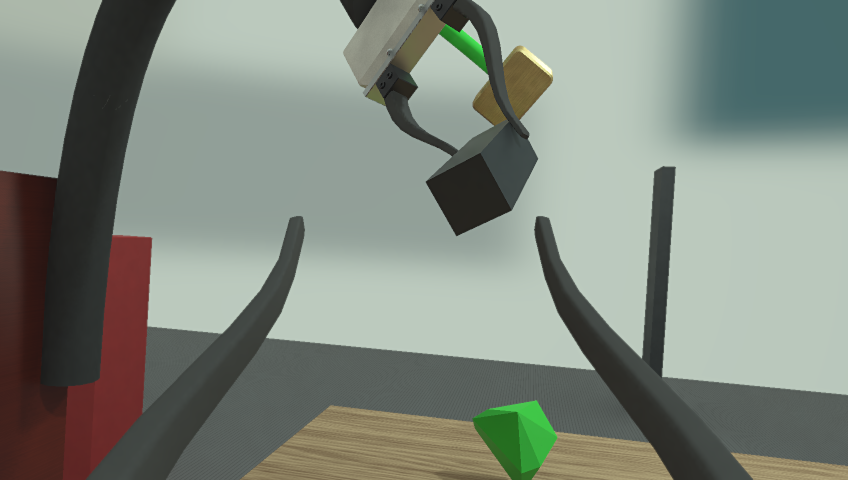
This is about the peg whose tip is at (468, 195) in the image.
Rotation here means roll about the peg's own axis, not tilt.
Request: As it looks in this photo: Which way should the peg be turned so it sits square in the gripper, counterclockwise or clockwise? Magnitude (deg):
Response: 21° counterclockwise
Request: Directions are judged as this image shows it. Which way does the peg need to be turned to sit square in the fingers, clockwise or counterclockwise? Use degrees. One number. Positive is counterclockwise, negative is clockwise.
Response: 21
